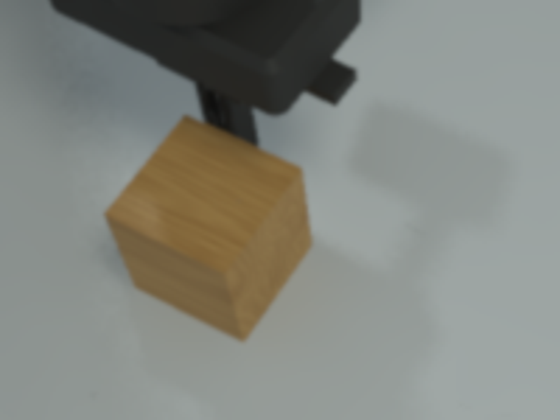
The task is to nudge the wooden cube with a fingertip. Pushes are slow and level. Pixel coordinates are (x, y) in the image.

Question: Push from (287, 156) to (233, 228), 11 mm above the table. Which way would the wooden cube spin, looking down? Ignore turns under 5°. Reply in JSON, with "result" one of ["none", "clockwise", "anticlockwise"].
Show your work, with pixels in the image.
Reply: In the image, it goes mostly down.
The center of mass is at (214, 230). Projected to the push's height, it's at (220, 251).
The push's line passes through the center of mass.
Pushing down, through the center of mass, slides it with almost no turn.
Answer: {"result": "none"}
